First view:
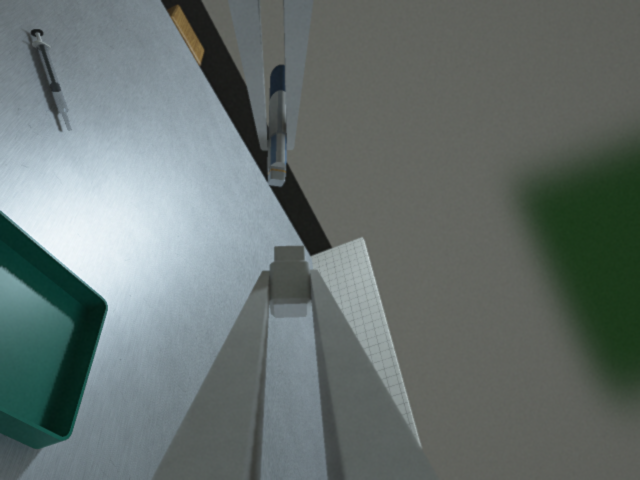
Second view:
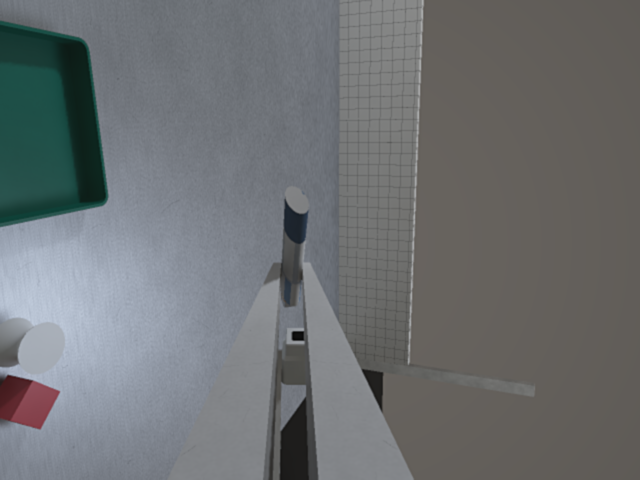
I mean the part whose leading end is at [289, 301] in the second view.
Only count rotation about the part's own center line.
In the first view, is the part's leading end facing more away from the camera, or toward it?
toward
